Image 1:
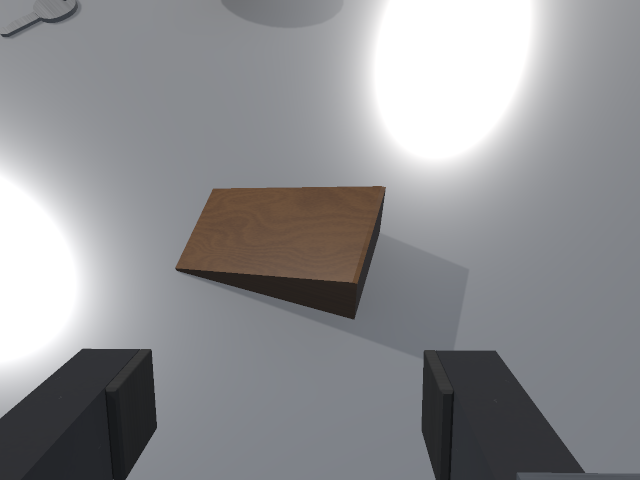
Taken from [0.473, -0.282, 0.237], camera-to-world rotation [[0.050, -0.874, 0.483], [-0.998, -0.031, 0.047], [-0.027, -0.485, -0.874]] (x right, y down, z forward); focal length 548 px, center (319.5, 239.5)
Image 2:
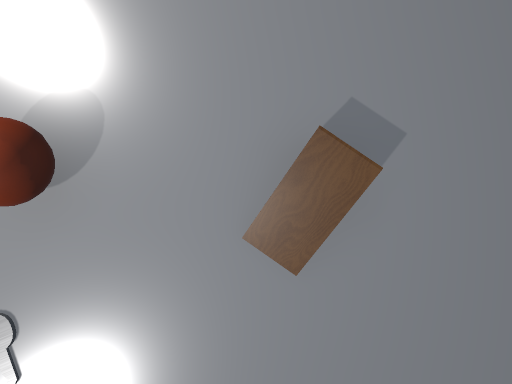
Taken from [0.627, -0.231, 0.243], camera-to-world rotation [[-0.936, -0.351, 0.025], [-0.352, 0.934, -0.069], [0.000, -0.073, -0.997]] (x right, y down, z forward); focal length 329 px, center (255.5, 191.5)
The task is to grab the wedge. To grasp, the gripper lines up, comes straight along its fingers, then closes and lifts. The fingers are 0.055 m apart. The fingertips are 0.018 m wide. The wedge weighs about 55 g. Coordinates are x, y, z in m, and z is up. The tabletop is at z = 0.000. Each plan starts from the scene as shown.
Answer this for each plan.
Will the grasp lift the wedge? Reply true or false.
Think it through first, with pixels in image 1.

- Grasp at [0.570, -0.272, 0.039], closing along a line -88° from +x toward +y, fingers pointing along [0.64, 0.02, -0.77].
Open fingertips: [252, 266] and [389, 266]
Their height above the table: 0.039 m
Way in: clear.
The fingers overlap it by 0.006 m from their tips.
They meet a corner or a slope.
That's too steep for friction to hold.
Answer: false

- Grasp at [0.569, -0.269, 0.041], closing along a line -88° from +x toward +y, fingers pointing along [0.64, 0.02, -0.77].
Open fingertips: [242, 266] and [380, 265]
Their height above the table: 0.041 m
Way in: clear.
The fingers overlap it by 0.003 m from their tips.
They meet a corner or a slope.
That's too steep for friction to hold.
Answer: false

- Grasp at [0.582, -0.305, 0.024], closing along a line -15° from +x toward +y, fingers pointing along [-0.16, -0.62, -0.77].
Open fingertips: [382, 316] and [412, 208]
Their height above the table: 0.024 m
Way in: clear.
The fingers overlap it by 0.024 m from their tips.
Width at the pads: 0.047 m
Once gripped, the pads press on it head-on.
Weight: about 55 g
Center of mass: [302, 244]
The pads can hold that.
Answer: true

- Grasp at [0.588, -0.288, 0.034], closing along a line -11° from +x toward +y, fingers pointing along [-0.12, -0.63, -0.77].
Open fingertips: [344, 292] and [370, 182]
Their height above the table: 0.034 m
Way in: clear.
The fingers overlap it by 0.007 m from their tips.
Width at the pads: 0.047 m
Once gripped, the pads press on it head-on.
Weight: about 55 g
Center of mass: [302, 244]
The pads can hold that.
Answer: true
